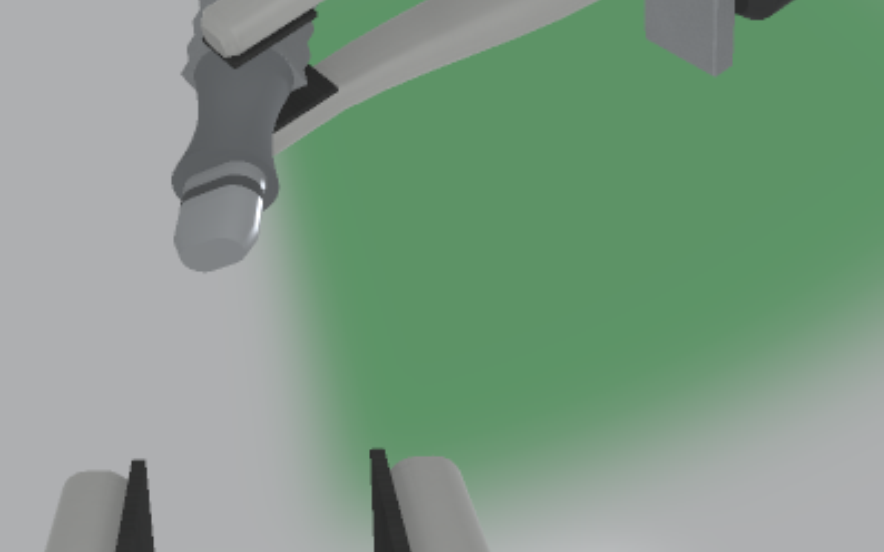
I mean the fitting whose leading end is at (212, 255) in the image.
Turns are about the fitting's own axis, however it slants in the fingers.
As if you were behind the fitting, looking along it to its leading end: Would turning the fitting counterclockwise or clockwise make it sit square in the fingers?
Counterclockwise
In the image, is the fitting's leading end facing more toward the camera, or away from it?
Toward
